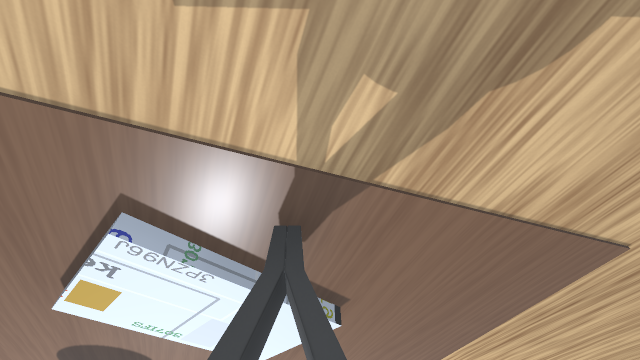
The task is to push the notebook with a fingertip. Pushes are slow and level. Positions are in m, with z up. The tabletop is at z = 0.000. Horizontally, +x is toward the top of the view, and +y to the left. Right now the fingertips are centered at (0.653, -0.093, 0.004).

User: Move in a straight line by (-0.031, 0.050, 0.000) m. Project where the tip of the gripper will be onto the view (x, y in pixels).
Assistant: (200, 277)

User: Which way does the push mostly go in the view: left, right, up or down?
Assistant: left

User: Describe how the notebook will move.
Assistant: It slides, and turns counterclockwise by about 15° (seen from above).
